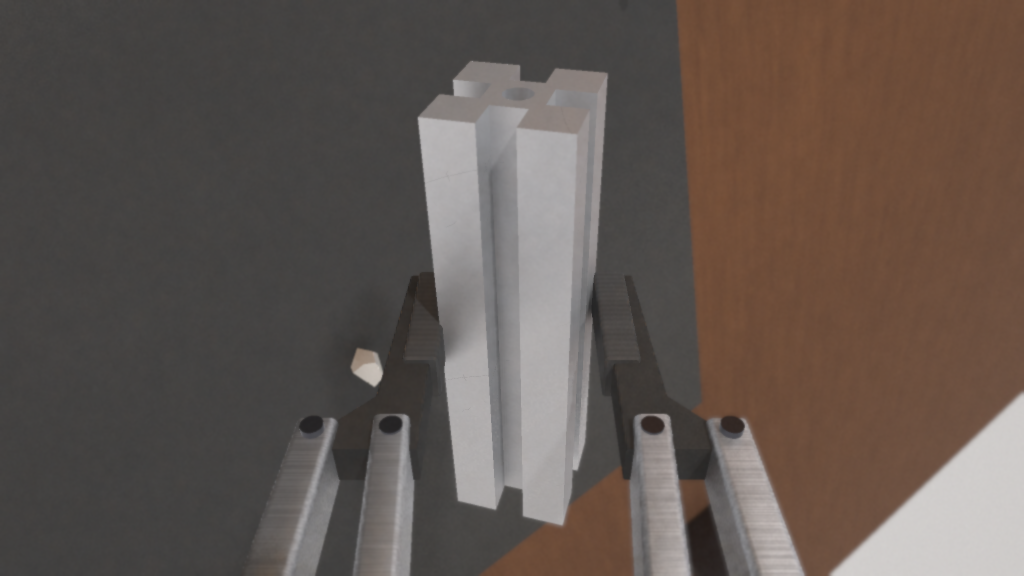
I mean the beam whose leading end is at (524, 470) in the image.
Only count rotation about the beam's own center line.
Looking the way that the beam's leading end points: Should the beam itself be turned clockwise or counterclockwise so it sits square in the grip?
Counterclockwise
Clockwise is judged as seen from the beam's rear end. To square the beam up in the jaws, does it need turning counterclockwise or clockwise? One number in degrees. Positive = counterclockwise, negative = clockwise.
16
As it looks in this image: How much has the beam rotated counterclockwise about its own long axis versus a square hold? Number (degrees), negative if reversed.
-16
